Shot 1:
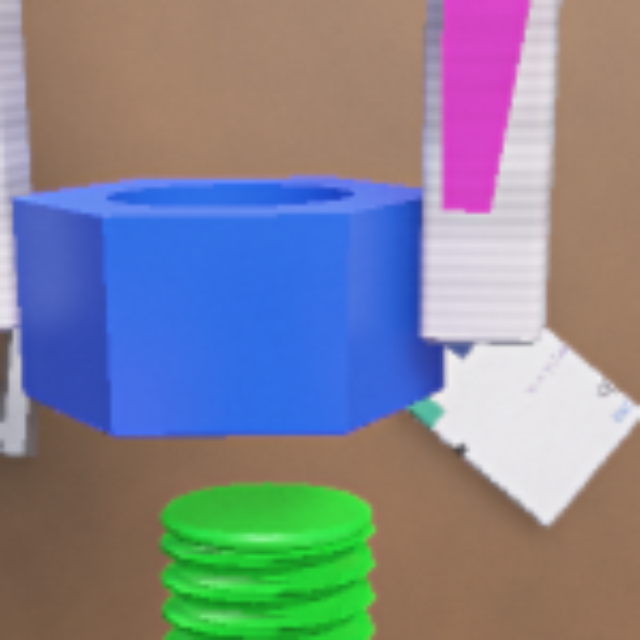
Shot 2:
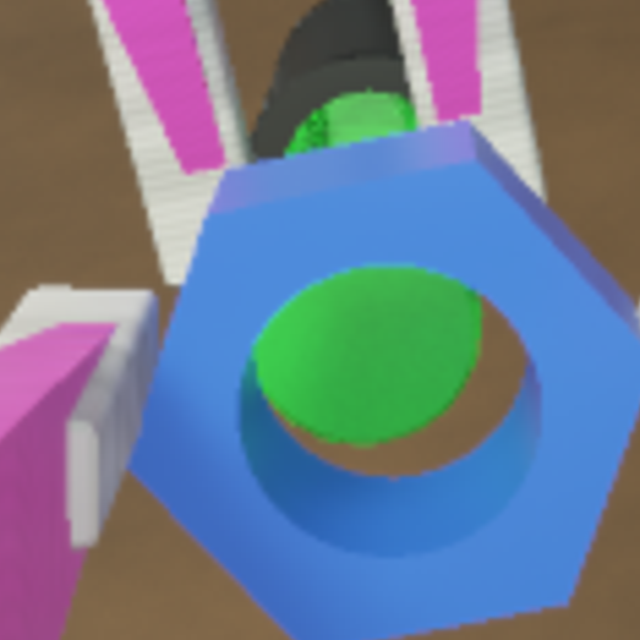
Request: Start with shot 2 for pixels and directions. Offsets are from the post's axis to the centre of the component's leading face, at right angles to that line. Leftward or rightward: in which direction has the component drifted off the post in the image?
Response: Rightward

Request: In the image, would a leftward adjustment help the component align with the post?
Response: Yes

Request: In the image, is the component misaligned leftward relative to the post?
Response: No

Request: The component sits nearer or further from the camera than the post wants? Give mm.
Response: Nearer, 2.1 mm.
